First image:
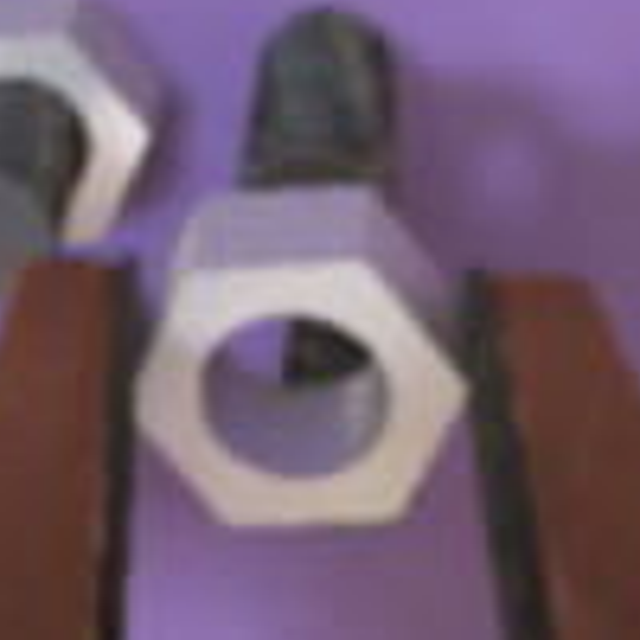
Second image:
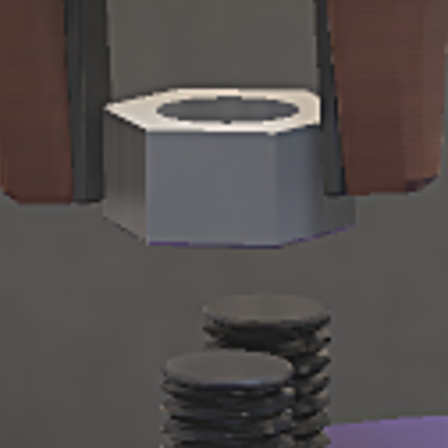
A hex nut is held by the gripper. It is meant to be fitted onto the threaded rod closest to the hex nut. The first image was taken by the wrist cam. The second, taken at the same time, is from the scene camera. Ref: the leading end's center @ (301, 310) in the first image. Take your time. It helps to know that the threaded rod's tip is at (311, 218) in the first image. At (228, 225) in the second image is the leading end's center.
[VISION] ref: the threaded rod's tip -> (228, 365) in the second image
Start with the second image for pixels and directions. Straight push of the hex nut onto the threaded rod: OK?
Yes. It's lined up and straight, so slide it straight on.
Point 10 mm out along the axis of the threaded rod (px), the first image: (299, 331)
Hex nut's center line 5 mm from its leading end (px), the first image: (296, 373)
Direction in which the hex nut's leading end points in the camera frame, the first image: [0.13, -0.33, 0.94]
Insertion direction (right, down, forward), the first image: [0.14, -0.33, 0.94]
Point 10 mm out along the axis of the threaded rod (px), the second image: (229, 196)
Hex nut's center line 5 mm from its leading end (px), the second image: (228, 140)
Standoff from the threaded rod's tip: 8 mm
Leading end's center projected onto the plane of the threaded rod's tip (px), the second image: (227, 365)
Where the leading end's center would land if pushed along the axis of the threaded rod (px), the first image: (311, 218)
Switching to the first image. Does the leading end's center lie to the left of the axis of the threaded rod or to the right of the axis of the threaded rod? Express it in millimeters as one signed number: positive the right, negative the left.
0
